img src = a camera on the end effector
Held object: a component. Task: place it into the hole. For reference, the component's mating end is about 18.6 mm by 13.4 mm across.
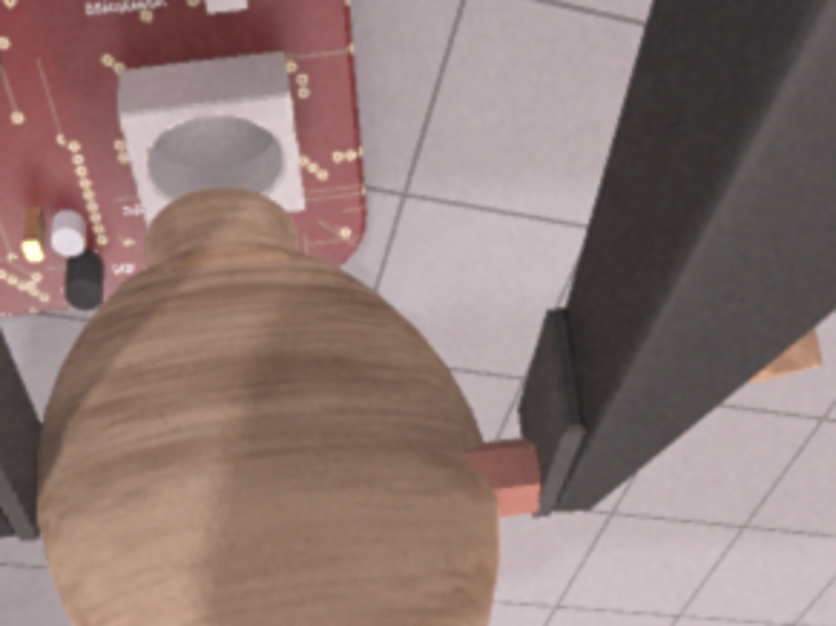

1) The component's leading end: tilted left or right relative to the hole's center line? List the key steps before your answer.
Leading end at (220, 235)
50 mm back along its center line: (277, 523)
If it were straight, that would be at (236, 539)
The difference has a component of 40.9 px right
At about 10.31 px/mm, that's 40.9 / 10.31 = 4.0 mm
Its back end leans asin(4.0 / 50) = 5° that way, so its leading end points left
So: left
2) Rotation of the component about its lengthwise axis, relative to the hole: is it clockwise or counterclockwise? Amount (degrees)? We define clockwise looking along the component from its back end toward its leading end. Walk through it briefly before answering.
Across its leading end, its midline runs from (148, 241) to (290, 229)
Matched to the hole, that would run from (149, 247) to (289, 223)
So it's rolled about 5° clockwise
So: clockwise, 5°
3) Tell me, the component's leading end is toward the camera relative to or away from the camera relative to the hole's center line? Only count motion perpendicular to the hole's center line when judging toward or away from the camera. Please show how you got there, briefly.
Leading end at (220, 235), hole at (215, 165)
Gap along the axis ≈ 23.1 mm
Pushed straight in, it lands at (214, 133)
Its miss has a component of 31.9 px toward the camera
Scale that way ≈ 6.85 px/mm
Offset = 31.9 / 6.85 = 4.7 mm
So: toward
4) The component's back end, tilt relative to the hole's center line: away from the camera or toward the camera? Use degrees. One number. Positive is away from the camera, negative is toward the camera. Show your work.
Leading end at (220, 235)
50 mm back along its center line: (277, 523)
If it were straight, that would be at (236, 539)
The difference has a component of 13.4 px toward the camera
At about 6.88 px/mm, that's 13.4 / 6.88 = 1.9 mm
Its back end leans asin(1.9 / 50) = 2° that way, so its leading end points away from the camera
So: -2
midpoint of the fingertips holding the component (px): (286, 473)
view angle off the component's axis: 32°
